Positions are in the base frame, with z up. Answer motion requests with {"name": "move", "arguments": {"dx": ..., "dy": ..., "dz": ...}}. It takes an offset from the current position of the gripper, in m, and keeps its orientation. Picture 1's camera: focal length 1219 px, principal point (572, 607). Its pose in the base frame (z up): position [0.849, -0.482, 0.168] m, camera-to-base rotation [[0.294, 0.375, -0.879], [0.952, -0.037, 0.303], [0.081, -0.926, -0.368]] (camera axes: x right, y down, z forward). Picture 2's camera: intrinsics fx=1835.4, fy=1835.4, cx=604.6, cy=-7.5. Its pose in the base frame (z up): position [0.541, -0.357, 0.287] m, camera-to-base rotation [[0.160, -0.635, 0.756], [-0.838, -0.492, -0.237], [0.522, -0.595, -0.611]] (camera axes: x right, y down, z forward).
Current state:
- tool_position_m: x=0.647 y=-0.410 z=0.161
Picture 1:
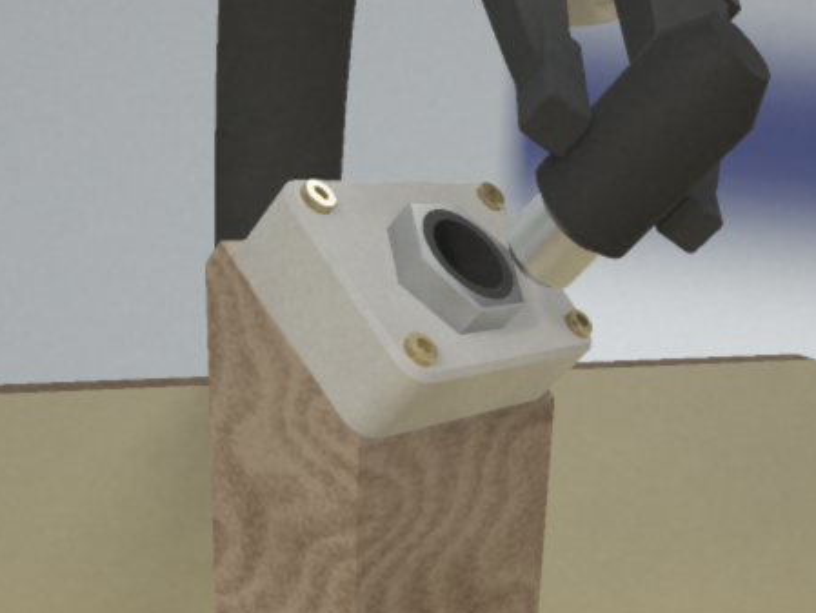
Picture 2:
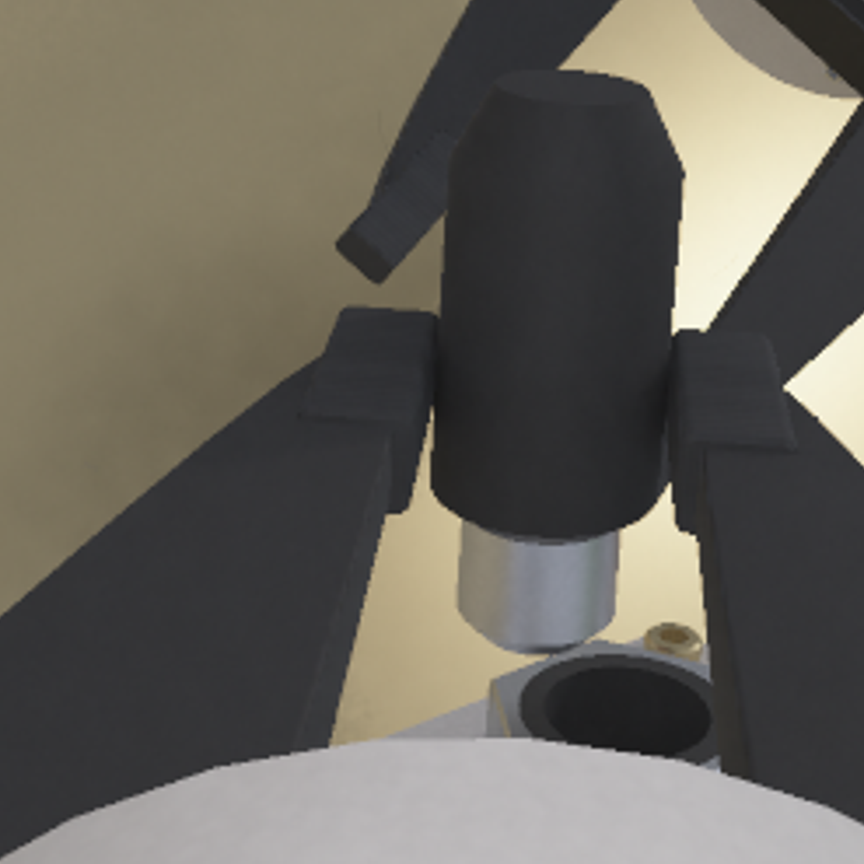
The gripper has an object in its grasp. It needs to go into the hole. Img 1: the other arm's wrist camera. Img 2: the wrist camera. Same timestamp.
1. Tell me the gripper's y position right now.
-0.410
